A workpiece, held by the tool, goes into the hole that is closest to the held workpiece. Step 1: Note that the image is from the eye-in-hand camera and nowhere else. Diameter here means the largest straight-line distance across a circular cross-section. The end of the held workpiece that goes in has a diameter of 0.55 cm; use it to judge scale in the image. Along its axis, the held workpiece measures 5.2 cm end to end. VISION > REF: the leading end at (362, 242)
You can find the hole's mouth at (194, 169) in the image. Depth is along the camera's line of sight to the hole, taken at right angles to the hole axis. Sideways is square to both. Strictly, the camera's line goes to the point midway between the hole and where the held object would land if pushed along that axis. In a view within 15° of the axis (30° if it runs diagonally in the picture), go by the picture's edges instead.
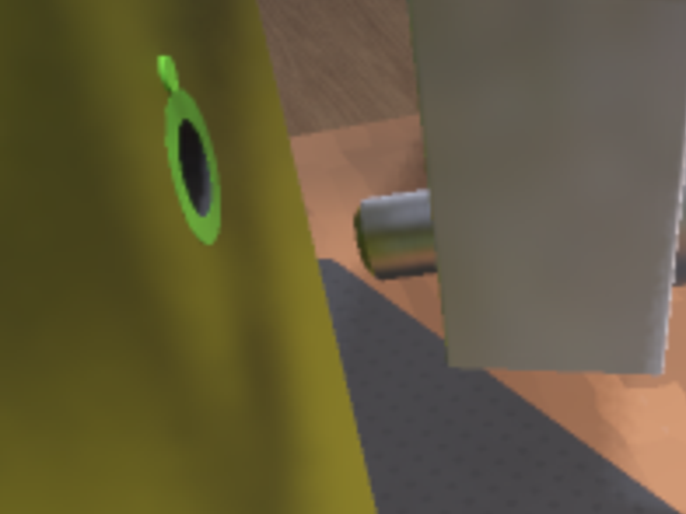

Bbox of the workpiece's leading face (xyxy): [353, 213, 370, 270]
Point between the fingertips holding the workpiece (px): (560, 286)
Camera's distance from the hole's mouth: 8.8 cm
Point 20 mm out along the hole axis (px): (474, 167)
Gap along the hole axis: 10.9 mm
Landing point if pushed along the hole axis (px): (220, 243)
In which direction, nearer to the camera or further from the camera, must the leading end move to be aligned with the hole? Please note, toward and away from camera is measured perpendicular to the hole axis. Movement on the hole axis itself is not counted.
Nearer
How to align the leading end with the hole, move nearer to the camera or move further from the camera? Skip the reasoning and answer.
Nearer
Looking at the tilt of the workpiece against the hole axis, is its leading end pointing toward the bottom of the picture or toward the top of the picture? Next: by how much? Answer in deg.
Down, 6.6°
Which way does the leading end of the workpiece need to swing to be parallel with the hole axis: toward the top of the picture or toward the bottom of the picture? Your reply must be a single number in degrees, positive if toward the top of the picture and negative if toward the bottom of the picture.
+6.6
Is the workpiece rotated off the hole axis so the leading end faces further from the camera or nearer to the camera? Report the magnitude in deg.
Further, 0.9°
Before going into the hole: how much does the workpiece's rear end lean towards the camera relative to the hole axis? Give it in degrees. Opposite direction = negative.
+0.9
